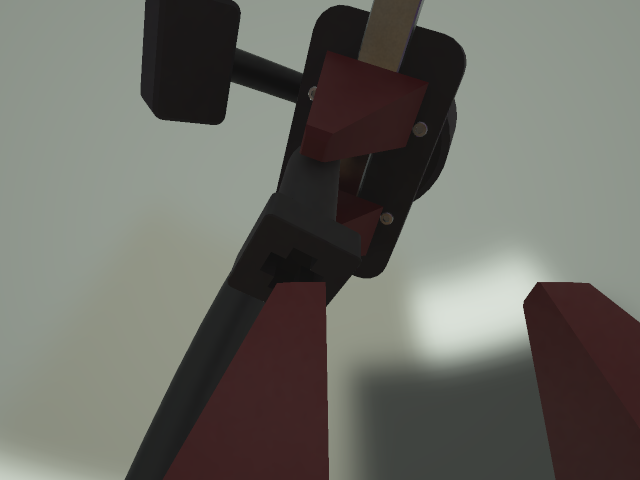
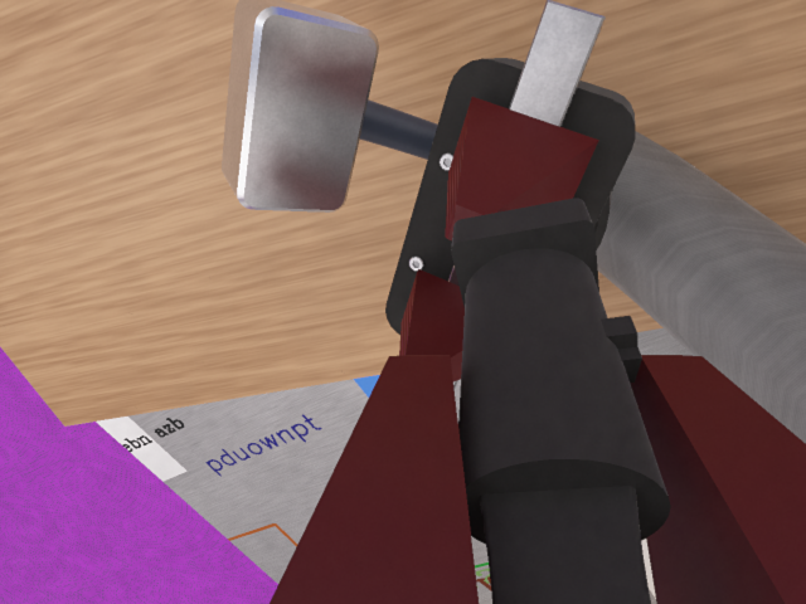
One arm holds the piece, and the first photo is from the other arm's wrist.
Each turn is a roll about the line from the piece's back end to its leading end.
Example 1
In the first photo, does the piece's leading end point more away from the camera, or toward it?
toward

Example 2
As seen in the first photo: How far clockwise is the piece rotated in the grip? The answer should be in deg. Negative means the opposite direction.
15

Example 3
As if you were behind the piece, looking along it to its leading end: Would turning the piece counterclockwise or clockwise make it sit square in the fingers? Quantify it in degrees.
clockwise, 15 degrees

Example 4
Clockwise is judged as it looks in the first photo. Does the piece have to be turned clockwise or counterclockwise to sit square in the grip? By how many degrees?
counterclockwise, 15 degrees
